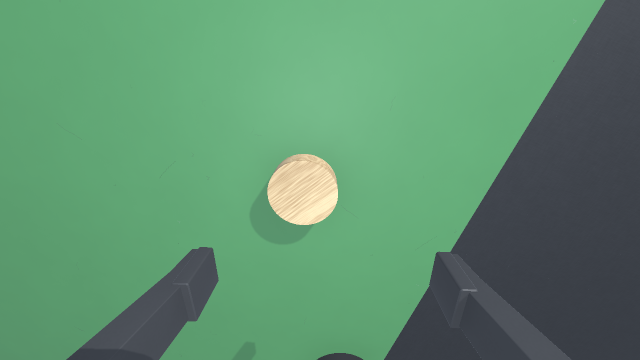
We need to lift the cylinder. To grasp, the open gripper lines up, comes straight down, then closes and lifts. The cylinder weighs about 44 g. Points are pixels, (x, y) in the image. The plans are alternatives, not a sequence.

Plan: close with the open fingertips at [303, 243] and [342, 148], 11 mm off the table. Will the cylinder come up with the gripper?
Yes

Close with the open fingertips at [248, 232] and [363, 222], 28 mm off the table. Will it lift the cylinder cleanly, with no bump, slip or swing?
No

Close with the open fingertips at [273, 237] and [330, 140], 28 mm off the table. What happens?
The fingers miss it, and close on air.

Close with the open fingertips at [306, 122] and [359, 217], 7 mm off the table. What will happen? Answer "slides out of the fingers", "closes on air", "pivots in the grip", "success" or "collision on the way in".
slides out of the fingers

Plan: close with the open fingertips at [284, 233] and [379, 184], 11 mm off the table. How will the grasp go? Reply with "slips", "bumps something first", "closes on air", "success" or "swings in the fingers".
slips

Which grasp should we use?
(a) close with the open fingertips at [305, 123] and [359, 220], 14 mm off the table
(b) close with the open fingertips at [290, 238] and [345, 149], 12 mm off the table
(b)

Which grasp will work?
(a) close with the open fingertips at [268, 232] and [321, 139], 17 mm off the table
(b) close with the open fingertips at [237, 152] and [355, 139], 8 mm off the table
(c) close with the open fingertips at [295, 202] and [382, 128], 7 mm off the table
(a)
